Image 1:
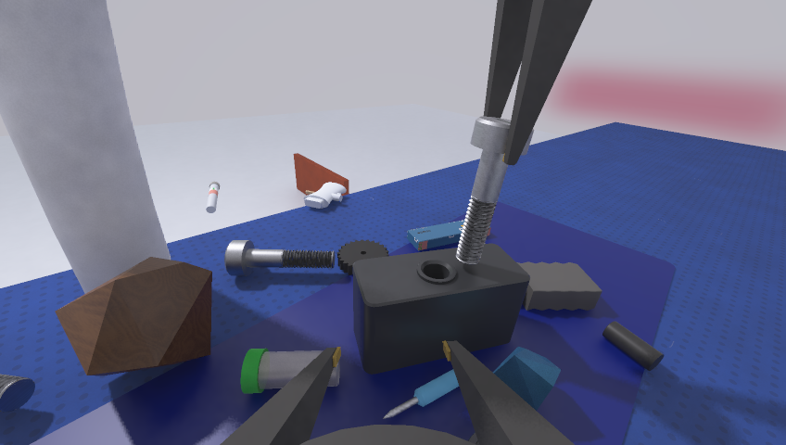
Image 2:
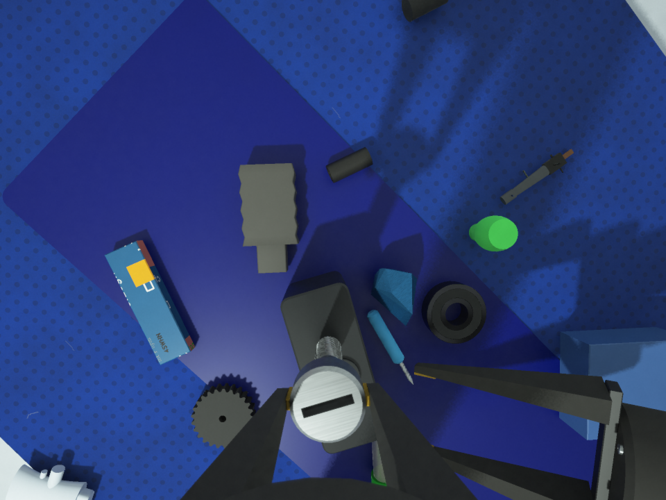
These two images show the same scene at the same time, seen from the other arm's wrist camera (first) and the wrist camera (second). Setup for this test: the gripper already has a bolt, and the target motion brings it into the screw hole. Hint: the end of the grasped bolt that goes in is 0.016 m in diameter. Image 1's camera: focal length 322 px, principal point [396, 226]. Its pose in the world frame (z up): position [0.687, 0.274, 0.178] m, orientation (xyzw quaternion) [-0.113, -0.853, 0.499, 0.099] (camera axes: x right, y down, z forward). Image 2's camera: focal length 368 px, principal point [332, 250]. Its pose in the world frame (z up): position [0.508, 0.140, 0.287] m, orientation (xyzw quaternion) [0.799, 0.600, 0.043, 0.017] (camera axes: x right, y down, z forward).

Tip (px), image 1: [467, 258]
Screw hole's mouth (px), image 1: [436, 269]
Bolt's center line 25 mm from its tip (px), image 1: [476, 224]
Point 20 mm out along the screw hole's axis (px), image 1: [440, 241]
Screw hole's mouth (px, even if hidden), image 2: [341, 377]
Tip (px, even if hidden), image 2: [328, 348]
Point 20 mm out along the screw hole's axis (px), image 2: [343, 392]
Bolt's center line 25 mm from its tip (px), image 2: [328, 360]
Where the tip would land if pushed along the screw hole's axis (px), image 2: [328, 346]
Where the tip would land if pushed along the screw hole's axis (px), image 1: [466, 262]
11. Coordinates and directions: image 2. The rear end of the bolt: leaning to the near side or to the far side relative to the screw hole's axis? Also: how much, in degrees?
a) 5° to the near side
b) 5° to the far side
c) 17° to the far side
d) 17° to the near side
a
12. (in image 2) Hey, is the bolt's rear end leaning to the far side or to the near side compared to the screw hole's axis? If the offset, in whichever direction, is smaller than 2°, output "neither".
Near side
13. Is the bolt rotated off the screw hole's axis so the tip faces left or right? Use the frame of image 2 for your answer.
Right
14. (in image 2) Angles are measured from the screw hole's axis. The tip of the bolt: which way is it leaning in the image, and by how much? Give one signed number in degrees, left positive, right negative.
-2°
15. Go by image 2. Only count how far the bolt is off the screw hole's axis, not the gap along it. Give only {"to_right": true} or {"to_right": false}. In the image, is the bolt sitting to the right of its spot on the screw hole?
{"to_right": false}
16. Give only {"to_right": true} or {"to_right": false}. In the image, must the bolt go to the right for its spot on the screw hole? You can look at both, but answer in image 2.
{"to_right": true}
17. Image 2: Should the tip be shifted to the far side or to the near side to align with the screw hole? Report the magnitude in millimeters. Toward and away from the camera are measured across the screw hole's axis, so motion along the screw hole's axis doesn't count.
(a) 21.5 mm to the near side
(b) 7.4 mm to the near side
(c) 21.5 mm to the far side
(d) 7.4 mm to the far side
c
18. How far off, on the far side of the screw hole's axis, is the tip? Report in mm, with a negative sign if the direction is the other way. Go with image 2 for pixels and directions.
-21.5
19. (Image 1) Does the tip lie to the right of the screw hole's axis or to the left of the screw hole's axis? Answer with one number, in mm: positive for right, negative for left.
17.8
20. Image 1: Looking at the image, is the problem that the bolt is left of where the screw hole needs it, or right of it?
It's right of it.
